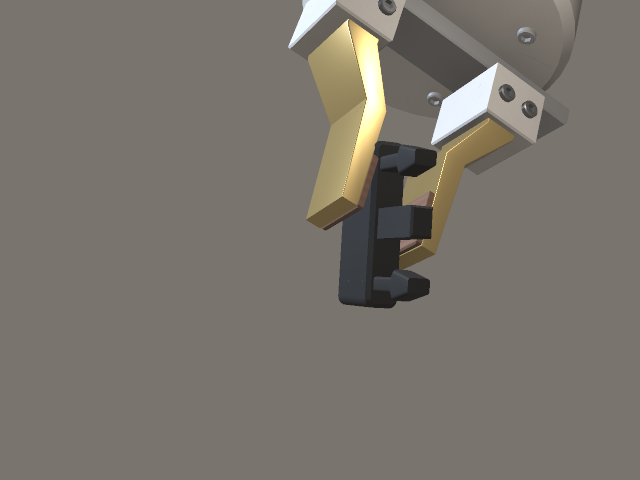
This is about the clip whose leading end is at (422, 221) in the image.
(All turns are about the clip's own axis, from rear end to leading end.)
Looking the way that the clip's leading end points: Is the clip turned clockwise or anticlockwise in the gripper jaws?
clockwise
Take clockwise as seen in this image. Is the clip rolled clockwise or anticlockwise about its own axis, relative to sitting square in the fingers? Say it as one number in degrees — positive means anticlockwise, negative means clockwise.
24
